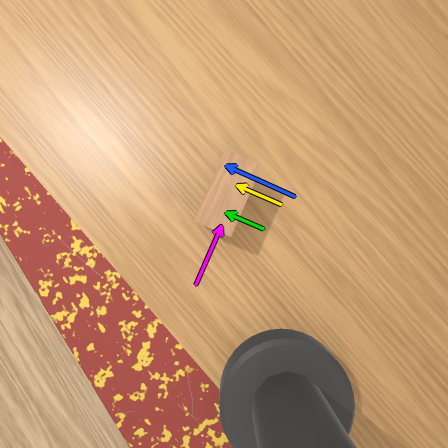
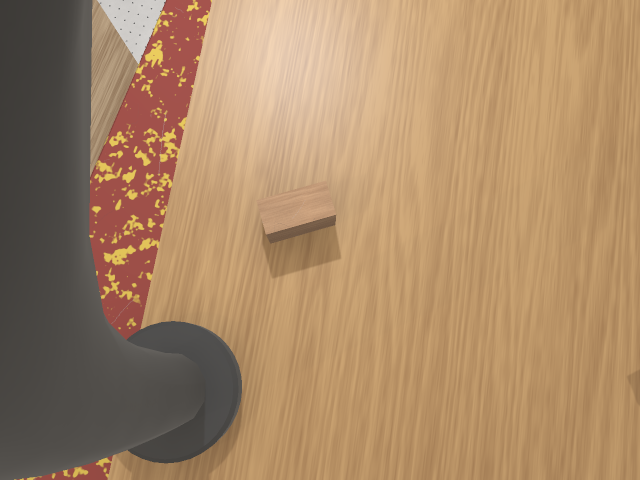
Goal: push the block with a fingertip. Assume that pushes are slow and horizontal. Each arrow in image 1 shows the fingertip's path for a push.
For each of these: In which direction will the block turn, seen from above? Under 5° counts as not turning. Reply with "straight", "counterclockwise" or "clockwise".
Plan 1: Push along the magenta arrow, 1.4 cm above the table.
straight
